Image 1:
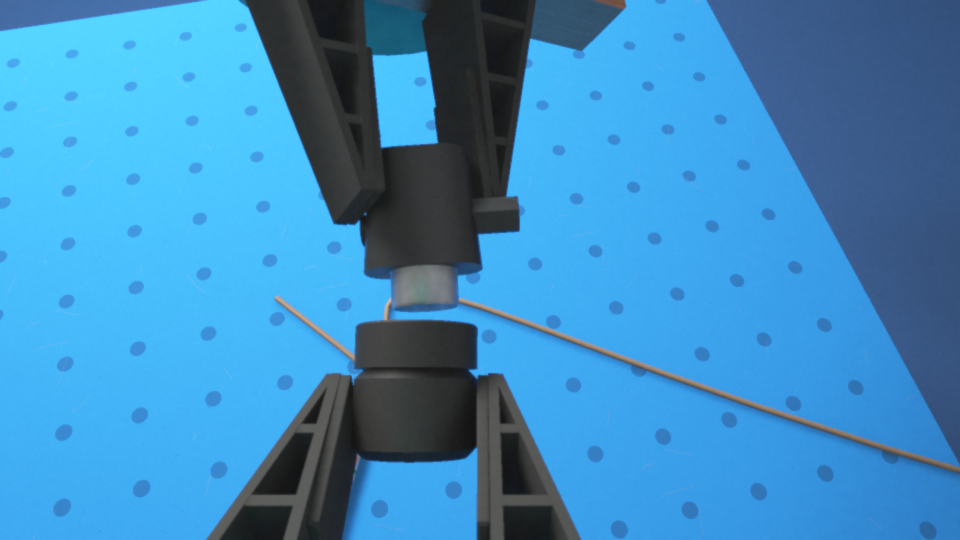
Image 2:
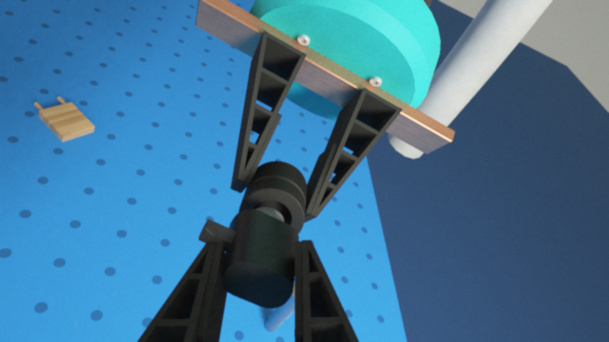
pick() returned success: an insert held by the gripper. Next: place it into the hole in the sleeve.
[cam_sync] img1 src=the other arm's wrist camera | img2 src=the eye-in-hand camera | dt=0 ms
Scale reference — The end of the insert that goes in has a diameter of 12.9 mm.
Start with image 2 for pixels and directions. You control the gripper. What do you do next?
Tilt the insert's back end 3.4° left, pivoting on its tip. Move the insert 1.6 mm right. Then push it straight in.
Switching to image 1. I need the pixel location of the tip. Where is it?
(425, 308)
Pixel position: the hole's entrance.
(417, 325)
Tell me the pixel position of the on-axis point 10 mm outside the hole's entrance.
(418, 273)
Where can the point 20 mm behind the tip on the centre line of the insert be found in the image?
(420, 206)
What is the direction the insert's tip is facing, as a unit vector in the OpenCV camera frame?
[0.06, 0.98, -0.18]
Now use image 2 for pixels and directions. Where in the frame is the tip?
(265, 222)
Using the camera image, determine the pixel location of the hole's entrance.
(271, 218)
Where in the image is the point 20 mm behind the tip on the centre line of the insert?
(260, 261)
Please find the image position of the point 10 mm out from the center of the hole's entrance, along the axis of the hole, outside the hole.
(267, 234)
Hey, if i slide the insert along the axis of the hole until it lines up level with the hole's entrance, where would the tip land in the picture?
(266, 217)
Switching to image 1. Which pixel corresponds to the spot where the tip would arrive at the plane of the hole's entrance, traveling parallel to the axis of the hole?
(425, 325)
